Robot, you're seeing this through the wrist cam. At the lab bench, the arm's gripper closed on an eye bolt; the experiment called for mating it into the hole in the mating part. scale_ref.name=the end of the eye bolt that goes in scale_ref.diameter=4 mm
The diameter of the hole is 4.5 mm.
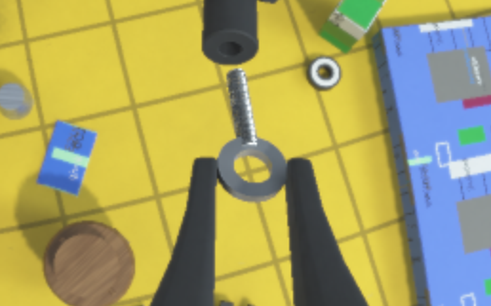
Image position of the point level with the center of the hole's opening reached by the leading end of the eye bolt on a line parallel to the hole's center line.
(235, 64)
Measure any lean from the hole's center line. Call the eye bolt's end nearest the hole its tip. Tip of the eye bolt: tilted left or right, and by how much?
Left by 7°
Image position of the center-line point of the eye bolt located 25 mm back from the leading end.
(253, 182)
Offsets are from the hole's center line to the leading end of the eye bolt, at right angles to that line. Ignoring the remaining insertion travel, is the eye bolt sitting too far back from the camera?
Yes.
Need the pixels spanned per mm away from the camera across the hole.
3.2
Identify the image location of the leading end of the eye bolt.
(235, 74)
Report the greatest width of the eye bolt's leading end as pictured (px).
20 px
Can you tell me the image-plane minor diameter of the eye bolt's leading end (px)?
12 px
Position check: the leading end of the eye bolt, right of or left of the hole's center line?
right
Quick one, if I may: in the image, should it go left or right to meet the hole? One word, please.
left
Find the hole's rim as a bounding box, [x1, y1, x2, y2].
[218, 42, 241, 56]
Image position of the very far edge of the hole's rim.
(230, 56)
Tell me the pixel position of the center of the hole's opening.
(230, 49)
